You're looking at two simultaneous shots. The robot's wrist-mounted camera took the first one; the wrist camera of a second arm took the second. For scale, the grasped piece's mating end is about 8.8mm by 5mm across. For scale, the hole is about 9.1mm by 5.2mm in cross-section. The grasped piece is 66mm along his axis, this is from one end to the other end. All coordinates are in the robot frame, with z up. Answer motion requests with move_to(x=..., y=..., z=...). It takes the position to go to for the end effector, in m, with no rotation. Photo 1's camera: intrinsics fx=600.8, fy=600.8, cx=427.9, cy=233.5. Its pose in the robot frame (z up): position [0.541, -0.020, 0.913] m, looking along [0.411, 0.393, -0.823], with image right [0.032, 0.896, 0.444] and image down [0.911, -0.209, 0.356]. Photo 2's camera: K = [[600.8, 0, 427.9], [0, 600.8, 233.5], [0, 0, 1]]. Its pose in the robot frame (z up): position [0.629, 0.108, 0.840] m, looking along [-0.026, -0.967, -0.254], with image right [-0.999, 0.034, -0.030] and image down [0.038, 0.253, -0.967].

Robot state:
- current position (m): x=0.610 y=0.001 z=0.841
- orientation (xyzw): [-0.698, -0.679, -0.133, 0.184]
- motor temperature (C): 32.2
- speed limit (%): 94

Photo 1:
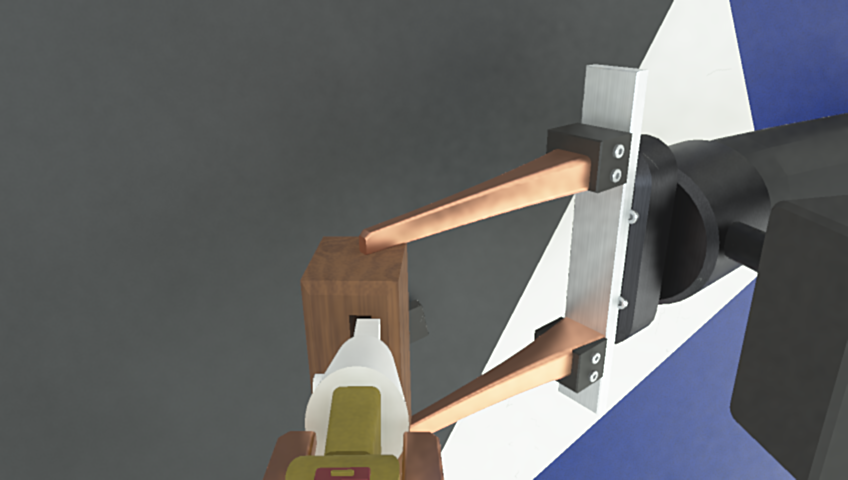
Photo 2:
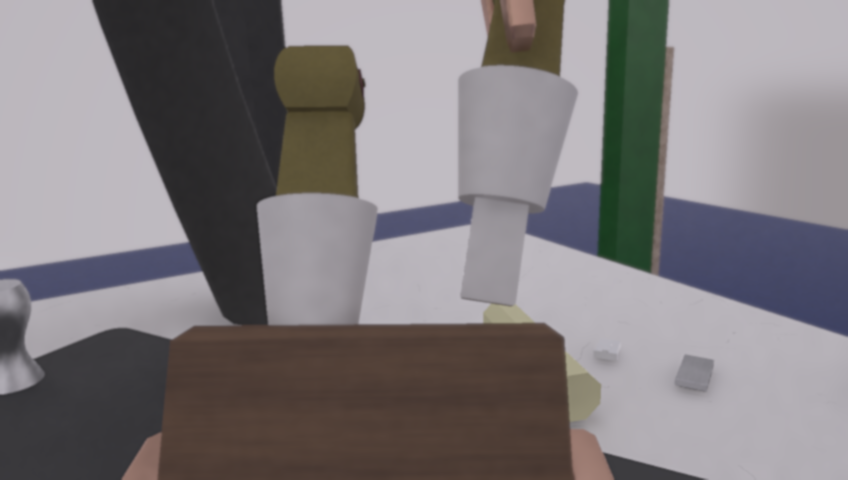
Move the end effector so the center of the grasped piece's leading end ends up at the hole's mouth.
move_to(x=0.611, y=0.001, z=0.837)
